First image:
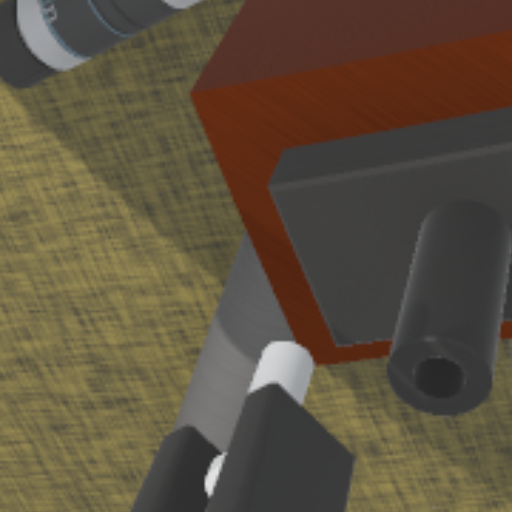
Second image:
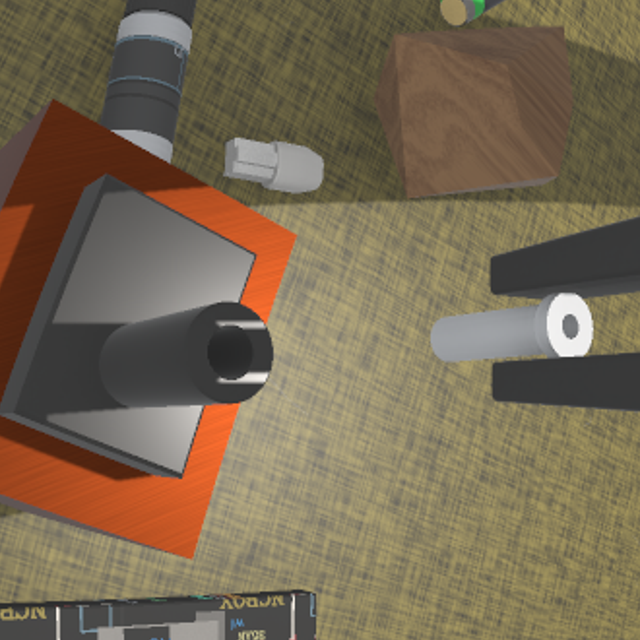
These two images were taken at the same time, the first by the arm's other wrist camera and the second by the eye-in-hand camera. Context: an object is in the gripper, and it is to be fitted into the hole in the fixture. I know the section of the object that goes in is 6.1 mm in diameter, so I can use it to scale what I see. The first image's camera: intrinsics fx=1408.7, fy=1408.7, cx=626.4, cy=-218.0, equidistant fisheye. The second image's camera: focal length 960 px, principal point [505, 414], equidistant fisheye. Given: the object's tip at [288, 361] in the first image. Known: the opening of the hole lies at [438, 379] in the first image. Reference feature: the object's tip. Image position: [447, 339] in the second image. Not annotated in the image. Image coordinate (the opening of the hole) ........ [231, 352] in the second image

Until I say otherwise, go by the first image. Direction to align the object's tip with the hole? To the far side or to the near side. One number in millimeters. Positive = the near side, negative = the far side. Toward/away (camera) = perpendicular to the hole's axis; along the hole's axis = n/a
-13
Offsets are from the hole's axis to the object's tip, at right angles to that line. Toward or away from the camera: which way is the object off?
Toward the camera
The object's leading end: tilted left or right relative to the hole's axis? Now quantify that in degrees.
0°
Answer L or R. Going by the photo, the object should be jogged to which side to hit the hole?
R
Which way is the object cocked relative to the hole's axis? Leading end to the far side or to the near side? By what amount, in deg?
0°
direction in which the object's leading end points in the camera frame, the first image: [0.01, -0.28, 0.96]
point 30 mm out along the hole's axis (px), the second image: [357, 335]
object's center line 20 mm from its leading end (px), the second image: [556, 327]
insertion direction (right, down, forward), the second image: [-0.70, 0.01, 0.71]
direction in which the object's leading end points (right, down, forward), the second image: [-0.70, 0.01, 0.71]
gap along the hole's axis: 19 mm
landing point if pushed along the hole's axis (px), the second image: [364, 348]
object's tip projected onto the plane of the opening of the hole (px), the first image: [320, 266]
